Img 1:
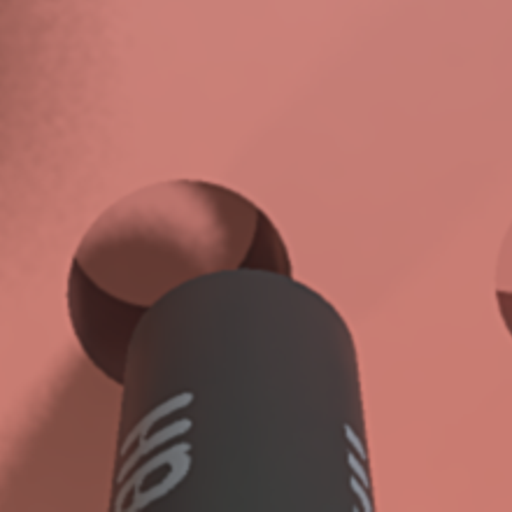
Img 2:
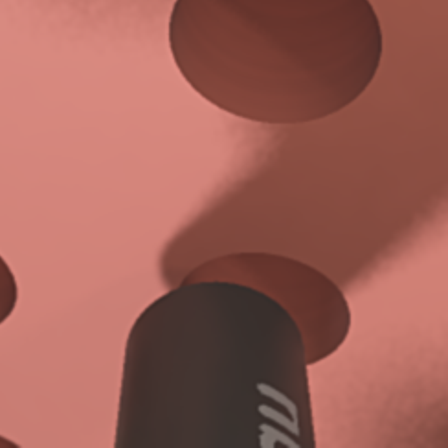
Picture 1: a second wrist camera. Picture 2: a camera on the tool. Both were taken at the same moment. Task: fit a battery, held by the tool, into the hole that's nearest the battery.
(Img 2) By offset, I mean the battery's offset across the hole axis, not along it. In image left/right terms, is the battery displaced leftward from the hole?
Yes
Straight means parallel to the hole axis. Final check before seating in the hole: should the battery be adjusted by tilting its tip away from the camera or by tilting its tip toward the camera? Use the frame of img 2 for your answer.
It should be adjusted by tilting its tip 15° toward the camera.
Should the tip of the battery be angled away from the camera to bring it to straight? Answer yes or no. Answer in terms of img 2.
no
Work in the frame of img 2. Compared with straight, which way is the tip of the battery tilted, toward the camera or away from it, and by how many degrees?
Away from the camera, 15°
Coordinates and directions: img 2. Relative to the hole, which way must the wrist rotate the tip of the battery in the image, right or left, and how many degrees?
Right, 6 degrees
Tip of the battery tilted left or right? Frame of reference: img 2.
Left
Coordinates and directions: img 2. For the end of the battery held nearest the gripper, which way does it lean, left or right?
right
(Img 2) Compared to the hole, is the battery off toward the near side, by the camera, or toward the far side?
Toward the near side, 3.4 mm.
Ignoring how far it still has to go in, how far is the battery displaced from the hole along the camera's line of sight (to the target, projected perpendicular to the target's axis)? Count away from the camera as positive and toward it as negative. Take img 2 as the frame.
-3.4 mm
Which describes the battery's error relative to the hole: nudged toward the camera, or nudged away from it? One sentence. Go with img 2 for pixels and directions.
It's nudged toward the camera.
